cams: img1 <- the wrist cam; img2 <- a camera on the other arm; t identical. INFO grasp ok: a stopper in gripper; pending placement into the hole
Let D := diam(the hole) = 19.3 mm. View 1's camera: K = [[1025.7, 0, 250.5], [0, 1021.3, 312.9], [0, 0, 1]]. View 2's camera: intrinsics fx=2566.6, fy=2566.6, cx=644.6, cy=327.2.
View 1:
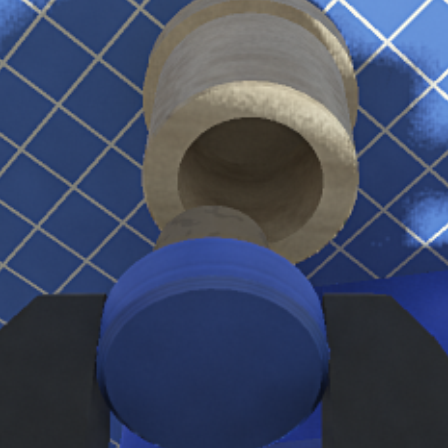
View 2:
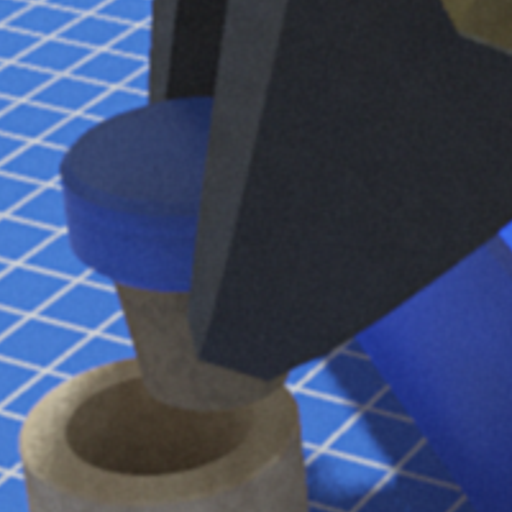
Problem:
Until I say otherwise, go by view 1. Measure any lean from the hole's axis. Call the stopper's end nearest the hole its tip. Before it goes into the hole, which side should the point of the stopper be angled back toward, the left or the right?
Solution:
It should be angled back toward the right.

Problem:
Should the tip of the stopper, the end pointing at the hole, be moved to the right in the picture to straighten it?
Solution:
Yes

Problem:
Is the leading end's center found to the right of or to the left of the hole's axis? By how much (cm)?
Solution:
0.5 cm left

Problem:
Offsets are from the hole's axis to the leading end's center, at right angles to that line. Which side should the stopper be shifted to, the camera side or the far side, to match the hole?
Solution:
The camera side, 6 mm.

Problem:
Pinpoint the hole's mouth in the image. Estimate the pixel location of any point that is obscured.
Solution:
(250, 184)

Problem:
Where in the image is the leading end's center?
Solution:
(212, 254)

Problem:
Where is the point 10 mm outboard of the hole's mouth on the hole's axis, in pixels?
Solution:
(250, 223)

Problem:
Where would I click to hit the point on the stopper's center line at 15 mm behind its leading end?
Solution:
(213, 323)

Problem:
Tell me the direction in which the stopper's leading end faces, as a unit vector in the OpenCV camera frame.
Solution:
[-0.04, -0.59, 0.81]

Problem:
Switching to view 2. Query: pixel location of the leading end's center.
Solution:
(217, 373)

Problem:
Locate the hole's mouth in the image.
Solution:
(160, 423)

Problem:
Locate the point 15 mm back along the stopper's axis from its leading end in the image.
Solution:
(204, 239)

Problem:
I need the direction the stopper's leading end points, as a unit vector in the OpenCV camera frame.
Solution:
[0.01, 0.87, 0.49]

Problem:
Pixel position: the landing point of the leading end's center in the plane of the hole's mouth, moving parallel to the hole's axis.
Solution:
(224, 440)

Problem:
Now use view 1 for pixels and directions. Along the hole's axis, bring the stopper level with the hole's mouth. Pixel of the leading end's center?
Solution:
(213, 222)
